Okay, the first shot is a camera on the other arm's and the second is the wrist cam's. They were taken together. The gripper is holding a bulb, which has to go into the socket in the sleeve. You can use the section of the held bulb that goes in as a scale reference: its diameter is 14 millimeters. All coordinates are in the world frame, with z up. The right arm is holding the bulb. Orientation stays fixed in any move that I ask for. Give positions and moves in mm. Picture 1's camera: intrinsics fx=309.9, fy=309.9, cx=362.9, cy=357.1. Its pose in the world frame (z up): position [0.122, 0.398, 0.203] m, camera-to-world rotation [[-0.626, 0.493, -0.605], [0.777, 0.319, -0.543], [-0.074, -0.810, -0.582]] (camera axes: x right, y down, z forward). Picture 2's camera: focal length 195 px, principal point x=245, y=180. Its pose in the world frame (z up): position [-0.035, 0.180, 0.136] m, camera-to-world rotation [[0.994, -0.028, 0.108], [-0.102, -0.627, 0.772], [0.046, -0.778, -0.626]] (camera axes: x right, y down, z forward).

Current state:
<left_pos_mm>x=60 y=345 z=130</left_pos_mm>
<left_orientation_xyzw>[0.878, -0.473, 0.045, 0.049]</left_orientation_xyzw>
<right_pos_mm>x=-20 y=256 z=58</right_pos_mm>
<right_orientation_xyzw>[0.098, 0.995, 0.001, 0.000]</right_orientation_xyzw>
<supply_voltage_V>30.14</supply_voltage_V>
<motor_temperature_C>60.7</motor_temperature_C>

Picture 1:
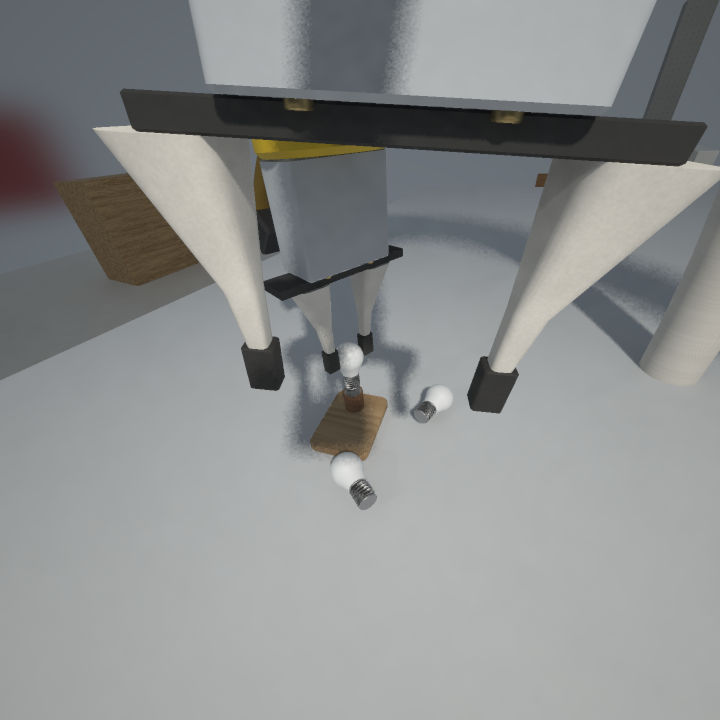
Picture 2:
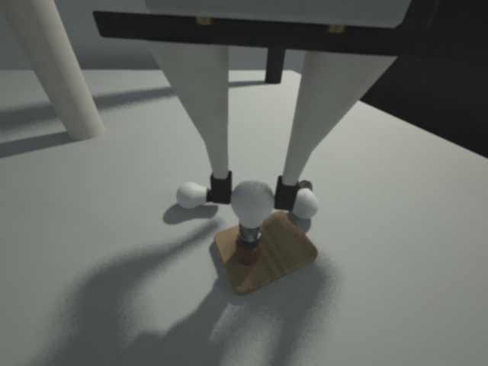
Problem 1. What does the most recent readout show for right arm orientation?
[0.098, 0.995, 0.001, 0.000]
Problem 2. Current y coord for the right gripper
256
